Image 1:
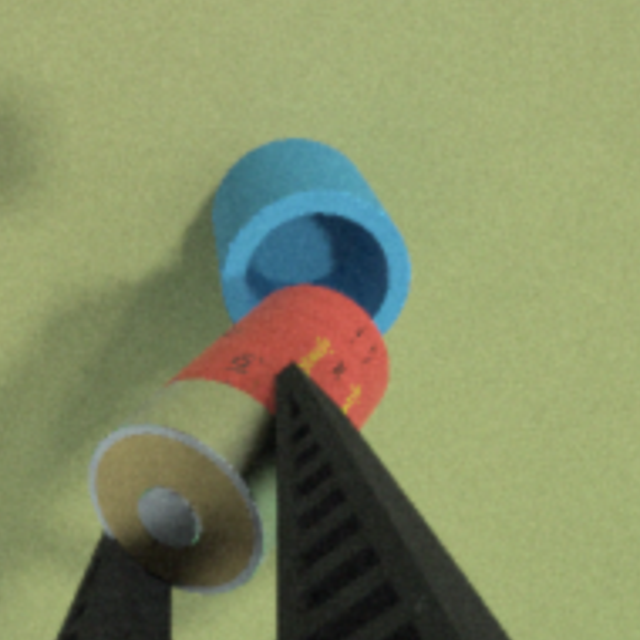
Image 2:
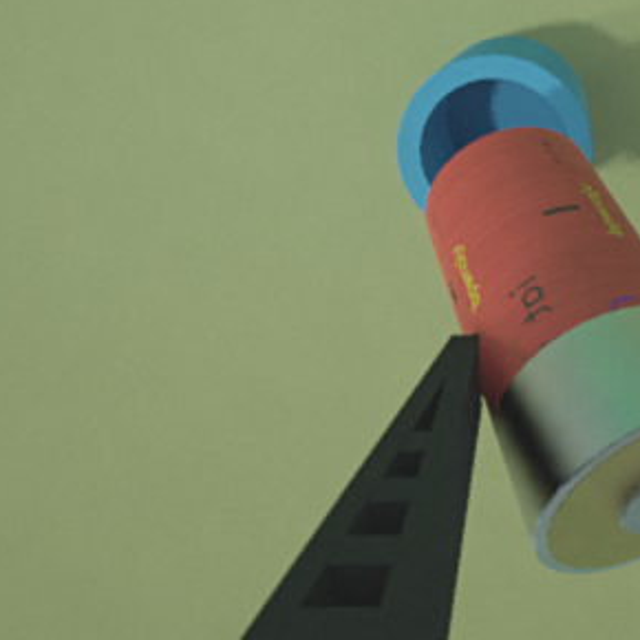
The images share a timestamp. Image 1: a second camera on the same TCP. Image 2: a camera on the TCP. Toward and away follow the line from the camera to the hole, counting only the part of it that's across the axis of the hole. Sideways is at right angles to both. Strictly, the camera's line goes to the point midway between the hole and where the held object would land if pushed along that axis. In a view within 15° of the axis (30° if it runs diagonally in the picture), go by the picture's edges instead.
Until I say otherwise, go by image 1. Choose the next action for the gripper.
Swing the held component's back end 28.5 deg right and 11.4 deg farther from the camera, pivoting on its tip. Shift the held component 5.7 mm right and 1.7 mm closer to the camera. Then push it straight in.
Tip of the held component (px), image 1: [316, 357]
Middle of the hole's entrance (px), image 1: [317, 281]
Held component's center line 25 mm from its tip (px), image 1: [266, 411]
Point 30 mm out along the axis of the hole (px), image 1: [338, 338]
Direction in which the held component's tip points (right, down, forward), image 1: [0.48, -0.51, 0.71]
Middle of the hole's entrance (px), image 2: [494, 152]
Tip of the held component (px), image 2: [510, 198]
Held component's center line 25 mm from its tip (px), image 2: [556, 290]
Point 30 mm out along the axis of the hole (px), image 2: [480, 191]
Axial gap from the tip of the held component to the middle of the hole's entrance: 31.8 mm
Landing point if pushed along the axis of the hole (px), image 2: [519, 155]
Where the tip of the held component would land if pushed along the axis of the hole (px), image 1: [297, 295]
